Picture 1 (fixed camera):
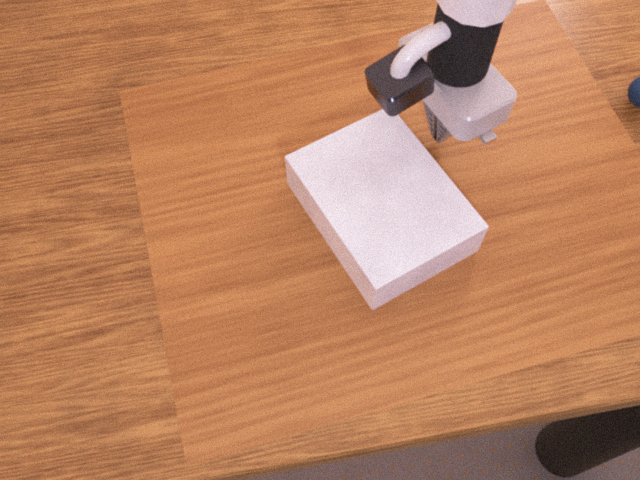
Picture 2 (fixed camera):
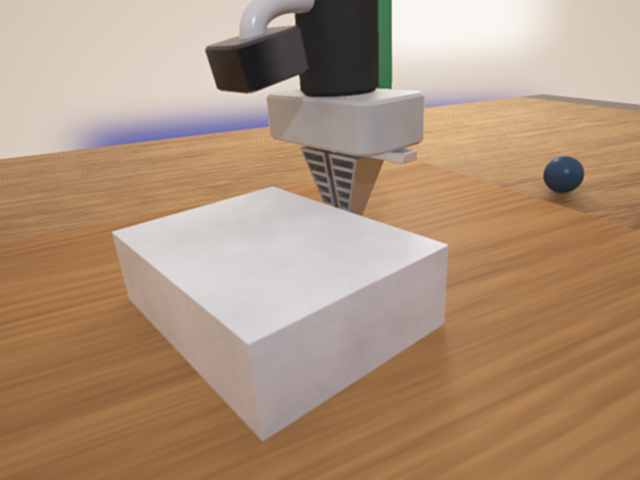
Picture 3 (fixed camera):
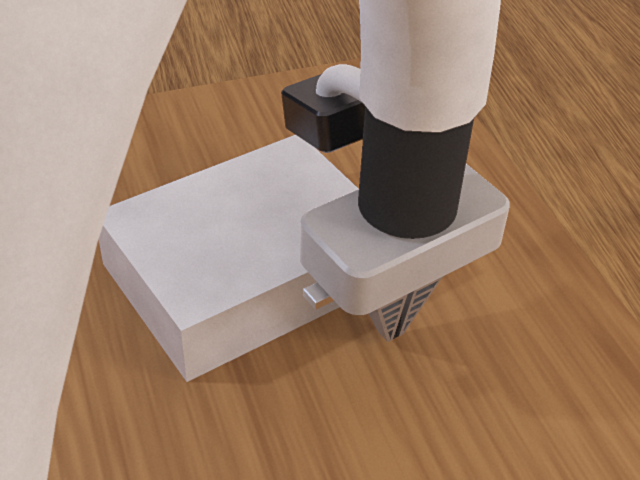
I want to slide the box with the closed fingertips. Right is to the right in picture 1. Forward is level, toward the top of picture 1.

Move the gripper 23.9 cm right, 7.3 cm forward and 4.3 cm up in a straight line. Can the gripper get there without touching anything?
Yes
